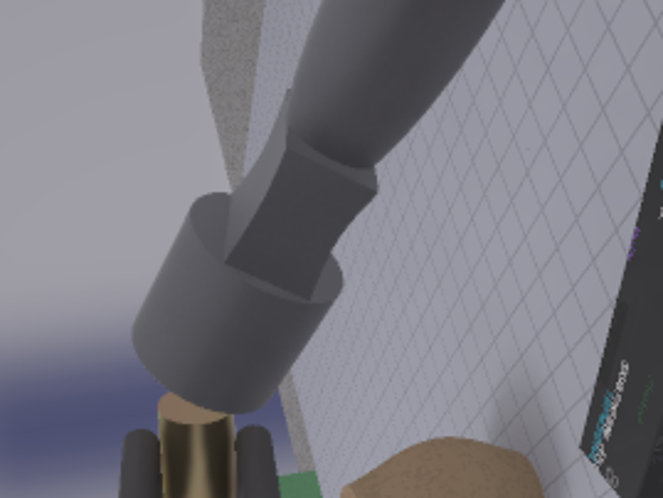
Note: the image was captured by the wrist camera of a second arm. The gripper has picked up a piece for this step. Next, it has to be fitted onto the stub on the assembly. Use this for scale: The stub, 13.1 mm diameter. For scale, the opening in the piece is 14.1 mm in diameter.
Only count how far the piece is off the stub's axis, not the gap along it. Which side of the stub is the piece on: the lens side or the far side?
the lens side
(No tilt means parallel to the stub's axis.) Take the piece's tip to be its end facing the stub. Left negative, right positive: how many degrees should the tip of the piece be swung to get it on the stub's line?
26°
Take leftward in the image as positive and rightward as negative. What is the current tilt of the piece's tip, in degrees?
26°
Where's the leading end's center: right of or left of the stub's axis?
Right
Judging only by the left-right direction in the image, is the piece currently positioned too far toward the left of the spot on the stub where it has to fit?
No
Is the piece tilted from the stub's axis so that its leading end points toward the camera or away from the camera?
Away
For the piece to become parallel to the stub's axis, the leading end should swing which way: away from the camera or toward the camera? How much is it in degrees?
Toward, 12°
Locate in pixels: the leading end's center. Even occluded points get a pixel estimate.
(203, 358)
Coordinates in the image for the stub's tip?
(196, 404)
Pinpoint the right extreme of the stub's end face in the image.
(234, 403)
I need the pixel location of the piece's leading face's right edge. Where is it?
(272, 382)
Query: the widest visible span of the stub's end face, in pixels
77 px
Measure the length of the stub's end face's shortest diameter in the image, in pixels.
38 px
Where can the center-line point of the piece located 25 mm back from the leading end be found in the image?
(275, 232)
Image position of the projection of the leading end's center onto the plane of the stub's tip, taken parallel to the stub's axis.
(205, 416)
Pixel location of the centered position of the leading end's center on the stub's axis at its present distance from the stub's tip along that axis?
(193, 347)
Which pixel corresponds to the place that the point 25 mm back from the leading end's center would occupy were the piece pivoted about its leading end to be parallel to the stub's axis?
(198, 204)
